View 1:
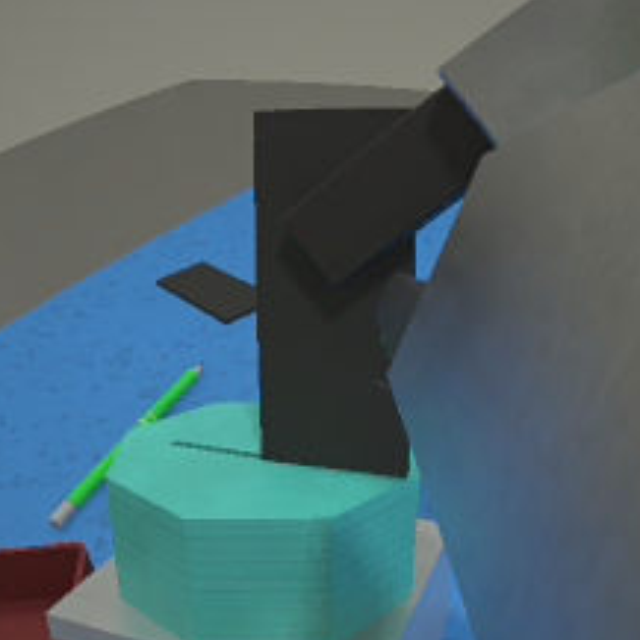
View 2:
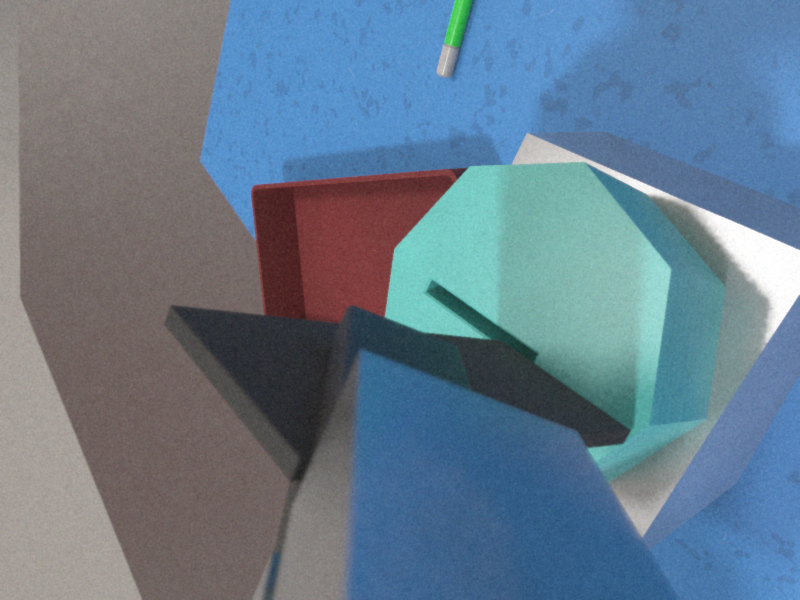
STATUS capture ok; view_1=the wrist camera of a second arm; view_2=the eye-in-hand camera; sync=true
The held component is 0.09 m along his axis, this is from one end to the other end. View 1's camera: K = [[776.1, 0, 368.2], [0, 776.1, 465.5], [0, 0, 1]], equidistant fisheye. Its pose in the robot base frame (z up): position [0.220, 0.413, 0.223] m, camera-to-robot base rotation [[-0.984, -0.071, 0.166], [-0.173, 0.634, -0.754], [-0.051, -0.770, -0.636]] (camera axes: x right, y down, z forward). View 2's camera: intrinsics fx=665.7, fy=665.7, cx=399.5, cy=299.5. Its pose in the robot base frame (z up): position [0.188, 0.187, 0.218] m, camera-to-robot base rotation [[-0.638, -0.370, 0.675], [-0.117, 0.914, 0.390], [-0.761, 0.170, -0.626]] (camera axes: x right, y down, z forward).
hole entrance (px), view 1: [235, 451]
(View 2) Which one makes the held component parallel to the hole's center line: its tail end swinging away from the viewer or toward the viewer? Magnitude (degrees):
toward, 1.1°
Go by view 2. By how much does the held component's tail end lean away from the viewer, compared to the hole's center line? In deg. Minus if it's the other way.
+1.1
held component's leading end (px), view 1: [334, 466]
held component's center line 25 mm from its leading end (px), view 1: [333, 374]
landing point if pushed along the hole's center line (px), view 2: [559, 388]
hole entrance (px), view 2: [476, 320]
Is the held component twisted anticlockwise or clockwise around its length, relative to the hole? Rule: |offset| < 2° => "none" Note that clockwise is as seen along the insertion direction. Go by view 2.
none
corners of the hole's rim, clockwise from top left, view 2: [430, 279], [536, 353], [529, 367], [424, 291]
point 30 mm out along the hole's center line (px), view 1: [232, 345]
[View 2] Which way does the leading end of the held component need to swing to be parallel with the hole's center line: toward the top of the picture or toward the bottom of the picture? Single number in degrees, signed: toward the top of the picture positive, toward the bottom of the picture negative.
+1.0
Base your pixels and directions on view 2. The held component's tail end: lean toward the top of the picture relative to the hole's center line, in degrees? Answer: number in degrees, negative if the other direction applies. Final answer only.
+1.0
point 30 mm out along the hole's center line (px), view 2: [400, 311]
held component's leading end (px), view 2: [558, 388]
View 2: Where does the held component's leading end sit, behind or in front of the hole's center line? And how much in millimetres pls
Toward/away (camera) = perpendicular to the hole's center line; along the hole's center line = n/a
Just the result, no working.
in front, 24.9 mm
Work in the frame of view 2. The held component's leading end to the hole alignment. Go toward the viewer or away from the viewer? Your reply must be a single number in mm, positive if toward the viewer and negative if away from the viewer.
-24.9
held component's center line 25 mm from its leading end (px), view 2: [496, 387]
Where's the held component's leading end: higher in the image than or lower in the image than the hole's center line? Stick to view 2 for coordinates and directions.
lower
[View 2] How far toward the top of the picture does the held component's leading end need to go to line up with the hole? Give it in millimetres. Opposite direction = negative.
+15.7
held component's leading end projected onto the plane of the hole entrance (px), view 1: [334, 469]
